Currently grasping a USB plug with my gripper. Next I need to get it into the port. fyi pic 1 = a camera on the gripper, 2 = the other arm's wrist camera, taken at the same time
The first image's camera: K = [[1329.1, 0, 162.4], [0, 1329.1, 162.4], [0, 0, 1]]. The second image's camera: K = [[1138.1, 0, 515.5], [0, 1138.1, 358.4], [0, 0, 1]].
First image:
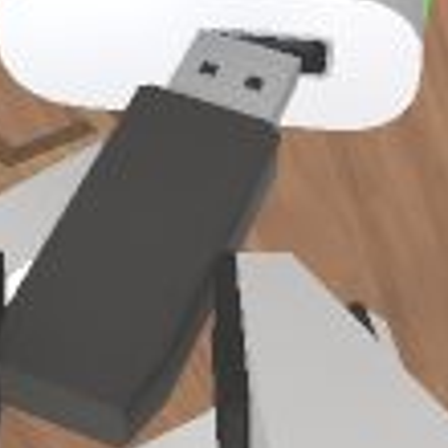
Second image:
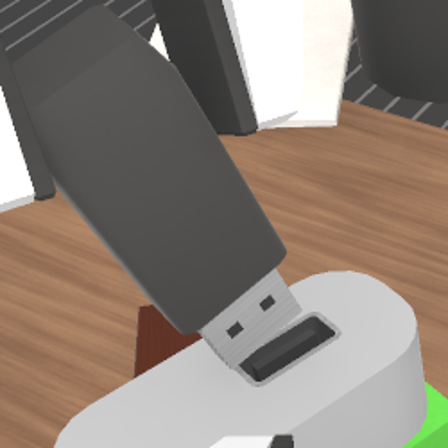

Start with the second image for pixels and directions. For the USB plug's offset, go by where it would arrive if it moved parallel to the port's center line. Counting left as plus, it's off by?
2.9 mm

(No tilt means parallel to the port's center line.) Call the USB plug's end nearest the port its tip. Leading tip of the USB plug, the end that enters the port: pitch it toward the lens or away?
Toward the lens

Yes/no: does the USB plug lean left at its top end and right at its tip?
yes

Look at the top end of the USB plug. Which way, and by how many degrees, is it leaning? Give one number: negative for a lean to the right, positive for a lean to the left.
+13°

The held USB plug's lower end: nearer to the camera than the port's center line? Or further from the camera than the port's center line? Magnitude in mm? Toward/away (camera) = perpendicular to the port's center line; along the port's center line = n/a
1.2 mm further

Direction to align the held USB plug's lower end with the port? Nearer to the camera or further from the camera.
nearer

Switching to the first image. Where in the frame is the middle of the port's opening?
[270, 53]

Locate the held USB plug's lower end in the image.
[249, 55]

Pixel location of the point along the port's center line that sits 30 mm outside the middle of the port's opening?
[239, 264]

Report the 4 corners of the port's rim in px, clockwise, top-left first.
[215, 32], [327, 41], [325, 74], [215, 64]

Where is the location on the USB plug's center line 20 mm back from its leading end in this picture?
[179, 184]

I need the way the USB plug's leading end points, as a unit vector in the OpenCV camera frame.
[0.40, -0.71, 0.58]

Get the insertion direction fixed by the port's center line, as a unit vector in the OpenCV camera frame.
[0.15, -0.75, 0.64]

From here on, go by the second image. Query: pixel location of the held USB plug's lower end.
[259, 332]

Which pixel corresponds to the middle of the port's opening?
[286, 348]

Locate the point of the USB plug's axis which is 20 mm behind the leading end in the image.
[191, 237]

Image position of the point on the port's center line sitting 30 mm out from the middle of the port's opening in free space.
[239, 164]

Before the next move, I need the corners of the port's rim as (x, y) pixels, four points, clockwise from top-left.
[235, 362], [313, 314], [337, 333], [258, 383]

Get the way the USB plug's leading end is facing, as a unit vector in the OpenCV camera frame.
[0.21, 0.53, 0.82]

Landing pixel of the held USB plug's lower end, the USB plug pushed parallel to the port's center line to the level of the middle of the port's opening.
[263, 347]

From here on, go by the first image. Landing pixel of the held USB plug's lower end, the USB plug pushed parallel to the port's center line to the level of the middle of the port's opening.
[252, 37]
